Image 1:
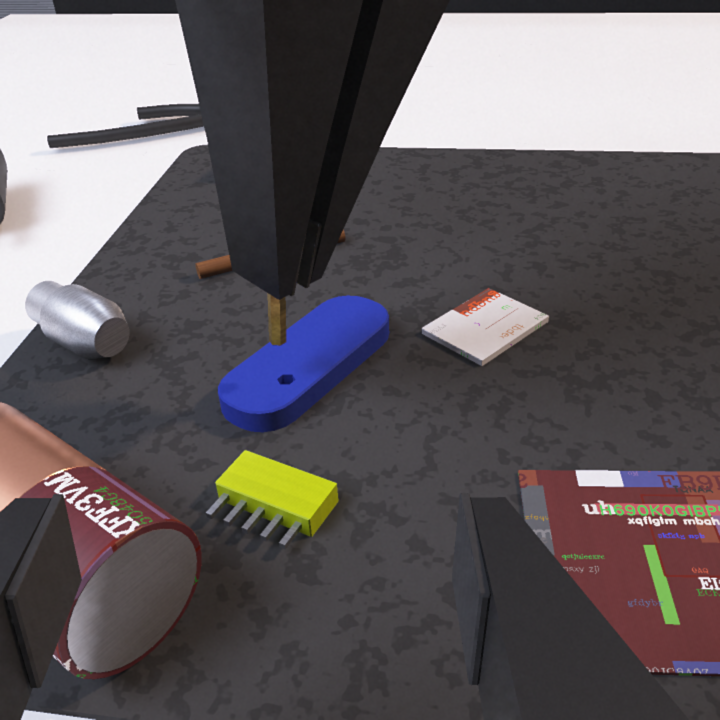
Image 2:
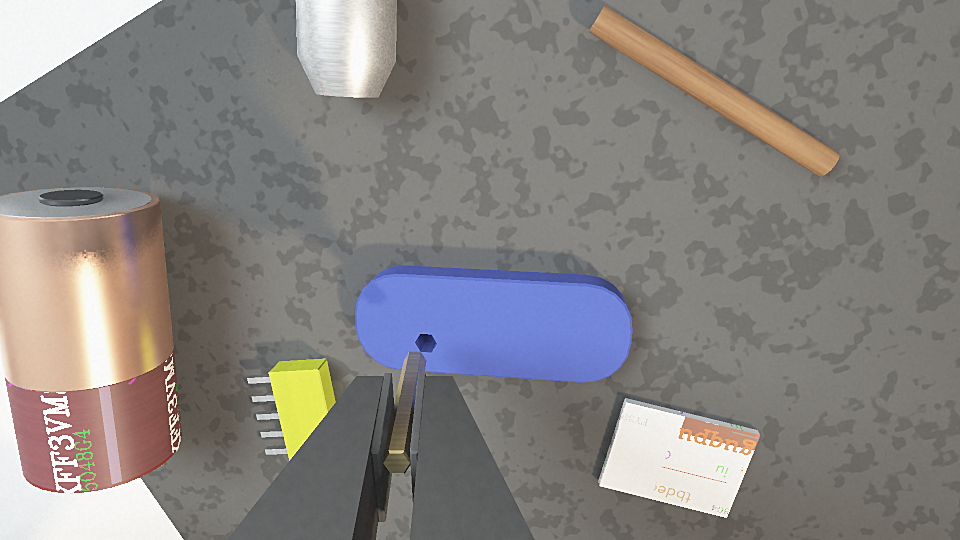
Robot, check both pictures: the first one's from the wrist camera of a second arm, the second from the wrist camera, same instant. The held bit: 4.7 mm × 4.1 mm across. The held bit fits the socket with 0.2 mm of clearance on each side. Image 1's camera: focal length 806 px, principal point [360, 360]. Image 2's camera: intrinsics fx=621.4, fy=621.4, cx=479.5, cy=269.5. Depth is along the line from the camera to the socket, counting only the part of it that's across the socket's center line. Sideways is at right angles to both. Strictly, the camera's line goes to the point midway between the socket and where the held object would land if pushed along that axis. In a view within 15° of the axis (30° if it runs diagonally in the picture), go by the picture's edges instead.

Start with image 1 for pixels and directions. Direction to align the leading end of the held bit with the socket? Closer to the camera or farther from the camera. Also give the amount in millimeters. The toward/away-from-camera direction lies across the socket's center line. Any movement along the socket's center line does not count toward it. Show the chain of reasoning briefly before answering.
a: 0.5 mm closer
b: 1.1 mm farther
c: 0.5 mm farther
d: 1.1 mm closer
Image 1: tip at [277, 342], socket at [286, 379]
Image 2: tip at [415, 359], socket at [426, 343]
Let g be the gap along the axis, d the offset away from image 1's camera, and s the offset to the right in image 1
s ≈ -1.0 mm
In image 1 it looks 10.1 mm out along the axis: 0.79 g + 0.61 d = 10.1
In image 2 it looks 4.1 mm out along the axis: 0.45 g - 0.83 d + 0.32 s = 4.1
Solving: g = 11.9 mm, d = 1.1 mm
So: d
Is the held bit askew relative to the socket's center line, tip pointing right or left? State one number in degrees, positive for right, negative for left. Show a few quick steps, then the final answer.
Tip at [277, 342]
10 mm back along its center line: [276, 308]
If it were straight, that would be at [273, 311]
The difference has a component of 3.5 px right
At about 3.86 px/mm, that's 3.5 / 3.86 = 0.9 mm
Its rear end leans asin(0.9 / 10) = 5° that way, so its tip points left
So: -5
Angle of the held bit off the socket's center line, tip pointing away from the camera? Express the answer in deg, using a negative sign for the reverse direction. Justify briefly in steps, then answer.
Tip at [277, 342]
10 mm back along its center line: [276, 308]
If it were straight, that would be at [273, 311]
The difference has a component of 2.1 px farther from the camera
At about 2.08 px/mm, that's 2.1 / 2.08 = 1.0 mm
Its rear end leans asin(1.0 / 10) = 6° that way, so its tip points closer to the camera
So: -6
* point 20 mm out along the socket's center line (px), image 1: [278, 318]
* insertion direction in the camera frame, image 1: [0.05, 0.80, 0.60]
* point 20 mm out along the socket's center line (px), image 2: [406, 384]
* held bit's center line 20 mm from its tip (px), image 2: [406, 408]
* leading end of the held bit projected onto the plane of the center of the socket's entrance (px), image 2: [426, 337]
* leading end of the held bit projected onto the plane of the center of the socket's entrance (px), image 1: [282, 377]
